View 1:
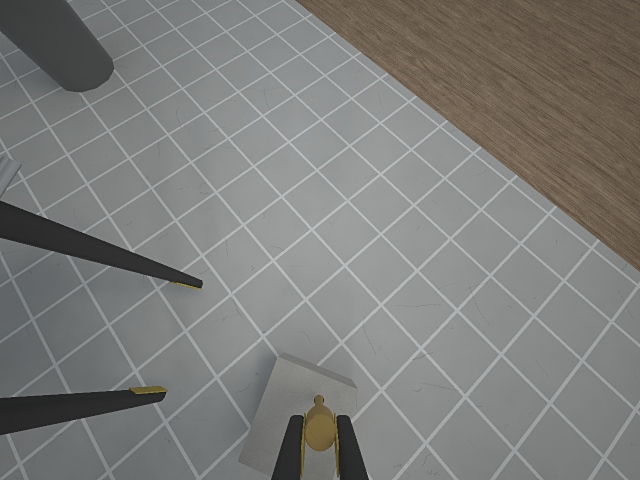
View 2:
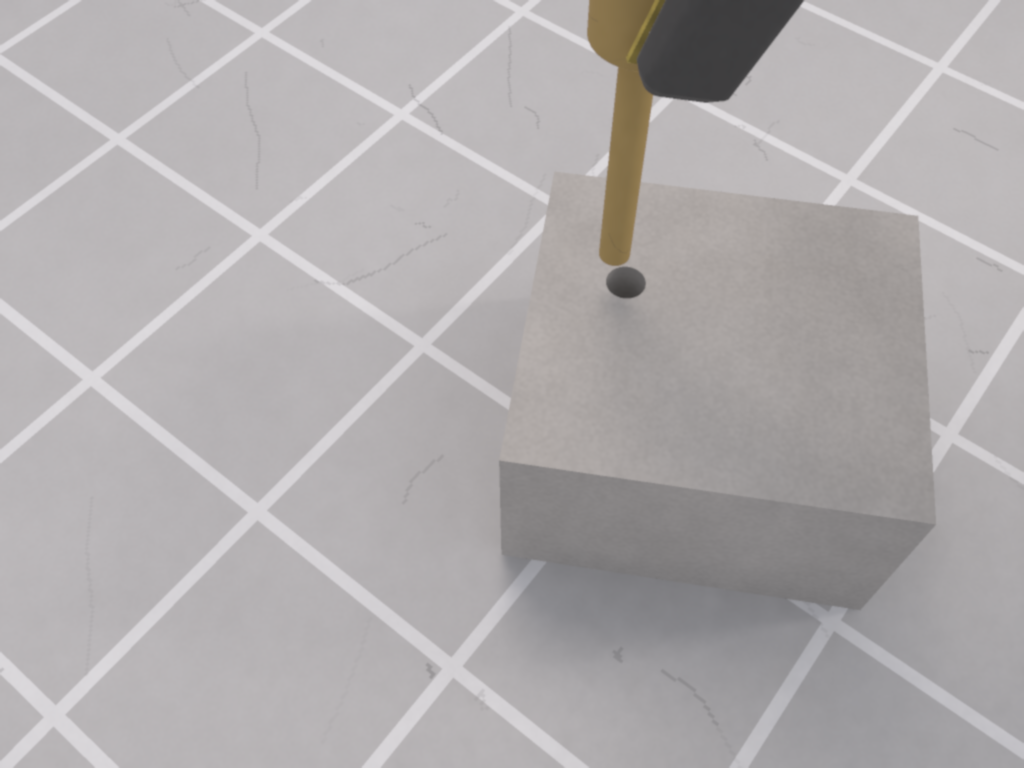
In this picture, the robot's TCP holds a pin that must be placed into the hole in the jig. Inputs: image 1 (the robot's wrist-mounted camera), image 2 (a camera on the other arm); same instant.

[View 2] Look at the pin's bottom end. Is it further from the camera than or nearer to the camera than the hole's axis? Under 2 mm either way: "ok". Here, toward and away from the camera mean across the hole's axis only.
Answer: ok

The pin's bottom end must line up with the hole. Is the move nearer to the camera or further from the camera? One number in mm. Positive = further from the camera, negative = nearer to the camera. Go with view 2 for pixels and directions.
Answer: 0.9

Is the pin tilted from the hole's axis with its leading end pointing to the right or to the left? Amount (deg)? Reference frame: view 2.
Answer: 0.5° right

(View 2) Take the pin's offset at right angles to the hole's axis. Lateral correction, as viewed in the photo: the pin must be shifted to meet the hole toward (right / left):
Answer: Right

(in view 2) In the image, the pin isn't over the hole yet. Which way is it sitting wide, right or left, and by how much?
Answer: Left, 2.2 mm
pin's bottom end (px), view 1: (319, 399)
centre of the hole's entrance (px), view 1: (319, 400)
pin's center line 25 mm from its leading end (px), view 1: (319, 411)
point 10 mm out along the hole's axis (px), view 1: (319, 405)
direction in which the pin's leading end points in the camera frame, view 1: [-0.01, 0.33, 0.95]
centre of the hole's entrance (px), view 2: (625, 282)
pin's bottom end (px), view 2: (614, 255)
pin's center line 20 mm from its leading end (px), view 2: (626, 154)
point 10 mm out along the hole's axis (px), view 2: (632, 239)
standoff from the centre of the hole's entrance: 7.1 mm
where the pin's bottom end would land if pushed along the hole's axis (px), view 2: (610, 284)
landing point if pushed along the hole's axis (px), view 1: (319, 396)
